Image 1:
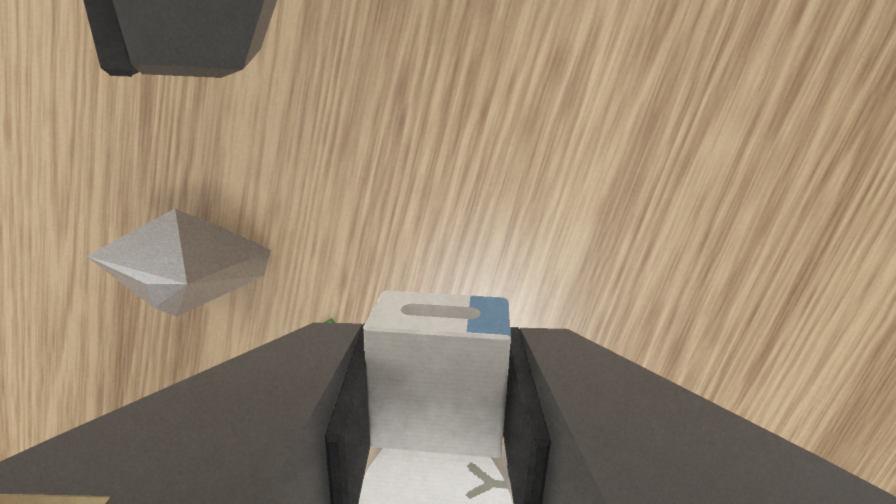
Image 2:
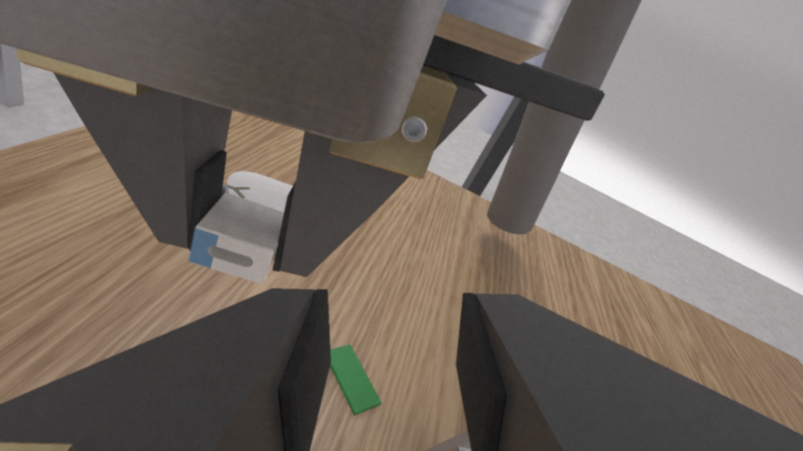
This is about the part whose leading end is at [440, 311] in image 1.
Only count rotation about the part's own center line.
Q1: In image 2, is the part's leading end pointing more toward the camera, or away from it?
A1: Toward
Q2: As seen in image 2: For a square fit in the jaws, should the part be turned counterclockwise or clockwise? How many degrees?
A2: Counterclockwise, 5 degrees
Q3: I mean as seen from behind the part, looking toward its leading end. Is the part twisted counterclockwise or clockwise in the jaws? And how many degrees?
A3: Counterclockwise, 5 degrees
